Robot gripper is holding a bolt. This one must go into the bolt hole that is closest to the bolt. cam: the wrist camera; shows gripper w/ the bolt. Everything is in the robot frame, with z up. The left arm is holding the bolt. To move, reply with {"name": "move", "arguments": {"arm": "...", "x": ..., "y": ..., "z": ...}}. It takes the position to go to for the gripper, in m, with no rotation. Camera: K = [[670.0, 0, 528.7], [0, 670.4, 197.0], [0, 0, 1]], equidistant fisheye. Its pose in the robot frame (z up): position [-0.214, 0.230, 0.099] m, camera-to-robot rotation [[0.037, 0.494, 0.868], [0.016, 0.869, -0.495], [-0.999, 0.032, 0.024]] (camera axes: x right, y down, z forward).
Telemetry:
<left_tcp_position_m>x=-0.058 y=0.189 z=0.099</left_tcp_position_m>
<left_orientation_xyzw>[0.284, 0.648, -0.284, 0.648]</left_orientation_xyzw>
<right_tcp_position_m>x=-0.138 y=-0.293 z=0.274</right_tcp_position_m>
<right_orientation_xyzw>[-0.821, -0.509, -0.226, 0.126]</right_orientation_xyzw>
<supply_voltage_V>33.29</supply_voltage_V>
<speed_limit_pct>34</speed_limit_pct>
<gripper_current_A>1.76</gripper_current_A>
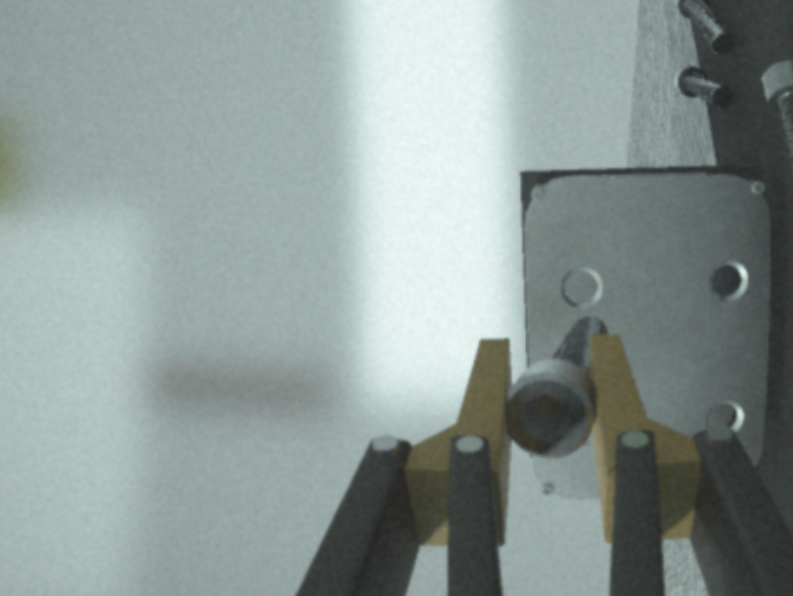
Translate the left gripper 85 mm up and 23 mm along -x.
{"name": "move", "arguments": {"arm": "left", "x": -0.081, "y": 0.189, "z": 0.184}}
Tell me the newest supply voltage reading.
33.29 V
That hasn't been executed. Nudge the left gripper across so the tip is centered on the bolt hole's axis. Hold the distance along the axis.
{"name": "move", "arguments": {"arm": "left", "x": -0.061, "y": 0.184, "z": 0.099}}
